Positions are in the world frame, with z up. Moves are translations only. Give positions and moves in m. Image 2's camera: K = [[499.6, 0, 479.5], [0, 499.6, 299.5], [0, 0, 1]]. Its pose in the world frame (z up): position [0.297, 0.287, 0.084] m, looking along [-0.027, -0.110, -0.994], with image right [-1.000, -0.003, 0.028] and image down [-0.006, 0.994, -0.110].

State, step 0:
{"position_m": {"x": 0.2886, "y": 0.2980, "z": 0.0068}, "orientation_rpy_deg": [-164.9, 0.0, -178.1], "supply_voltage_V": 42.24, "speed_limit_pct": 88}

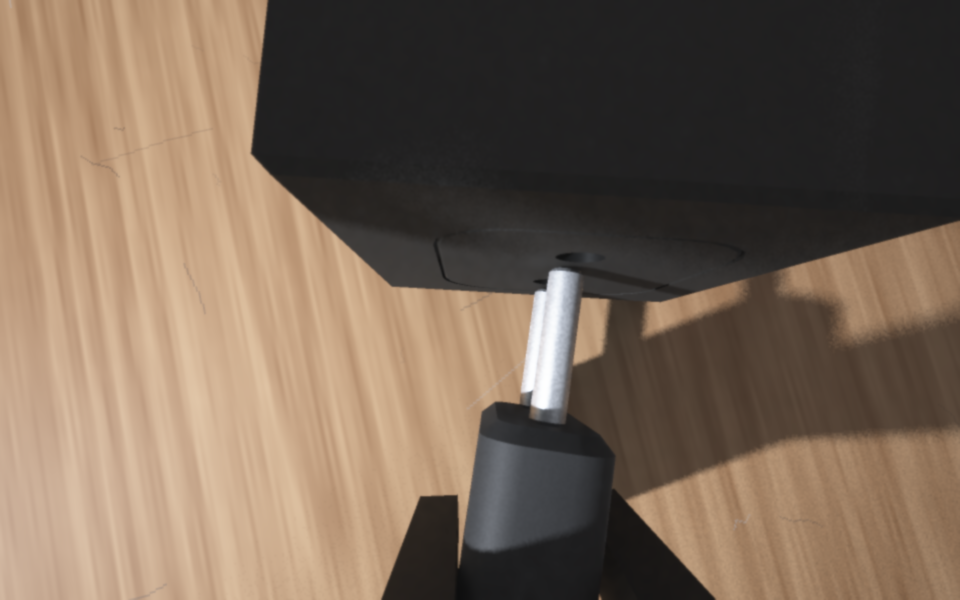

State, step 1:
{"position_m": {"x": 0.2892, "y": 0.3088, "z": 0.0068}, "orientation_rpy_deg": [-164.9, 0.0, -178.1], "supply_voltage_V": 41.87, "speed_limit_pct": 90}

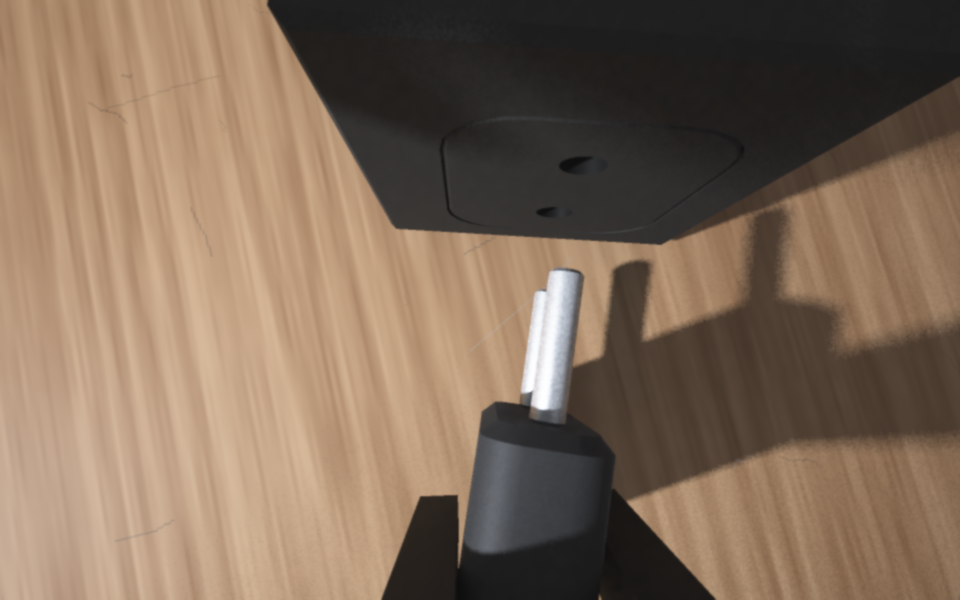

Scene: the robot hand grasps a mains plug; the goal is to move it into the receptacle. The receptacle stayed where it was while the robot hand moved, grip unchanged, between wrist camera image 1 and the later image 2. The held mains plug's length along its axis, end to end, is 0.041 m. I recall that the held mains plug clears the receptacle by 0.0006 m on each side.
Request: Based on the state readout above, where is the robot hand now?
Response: {"x": 0.2892, "y": 0.3088, "z": 0.0068}
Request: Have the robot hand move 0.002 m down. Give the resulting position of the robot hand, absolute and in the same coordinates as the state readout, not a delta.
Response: {"x": 0.2892, "y": 0.3088, "z": 0.0048}
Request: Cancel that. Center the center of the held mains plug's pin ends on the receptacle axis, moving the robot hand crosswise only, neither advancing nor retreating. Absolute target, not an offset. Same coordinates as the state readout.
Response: {"x": 0.2894, "y": 0.3088, "z": 0.0129}
